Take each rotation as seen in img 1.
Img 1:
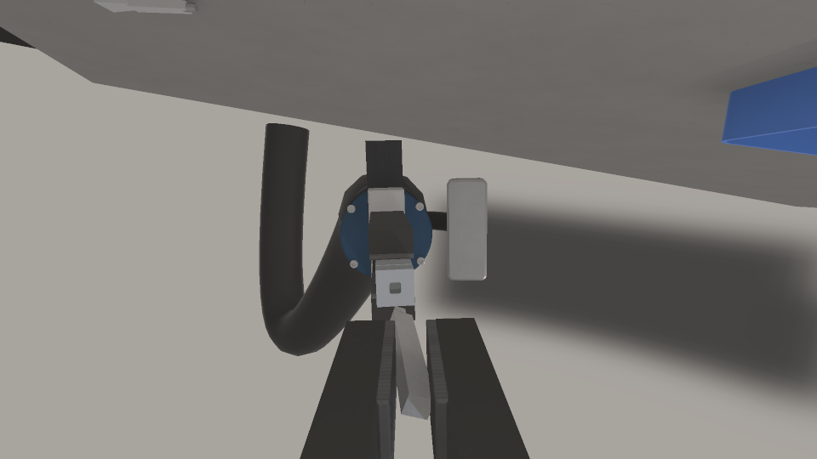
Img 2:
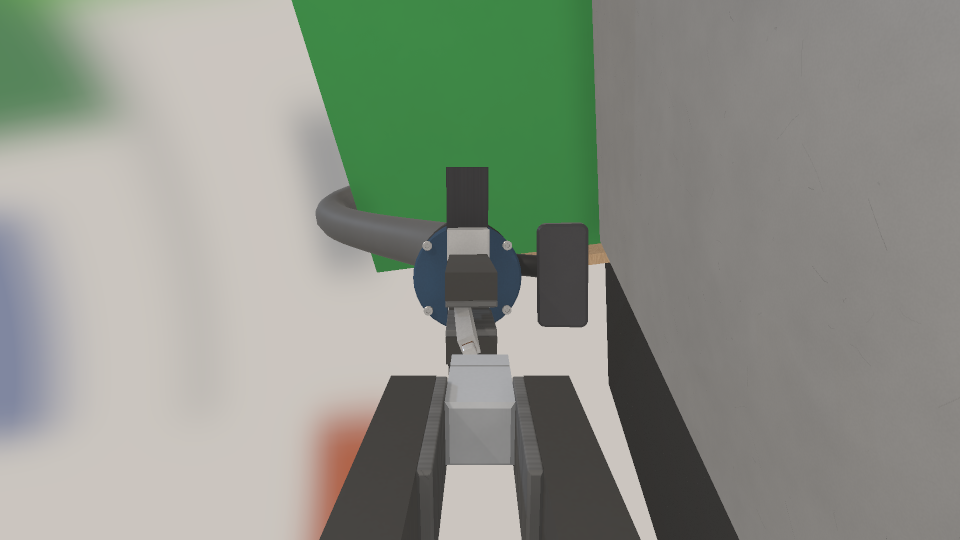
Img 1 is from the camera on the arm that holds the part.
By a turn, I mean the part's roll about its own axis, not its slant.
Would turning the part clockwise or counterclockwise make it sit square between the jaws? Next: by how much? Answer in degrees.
Counterclockwise, 21°

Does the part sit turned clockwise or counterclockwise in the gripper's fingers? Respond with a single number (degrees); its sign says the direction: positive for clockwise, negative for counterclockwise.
+21

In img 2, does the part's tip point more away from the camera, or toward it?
Toward
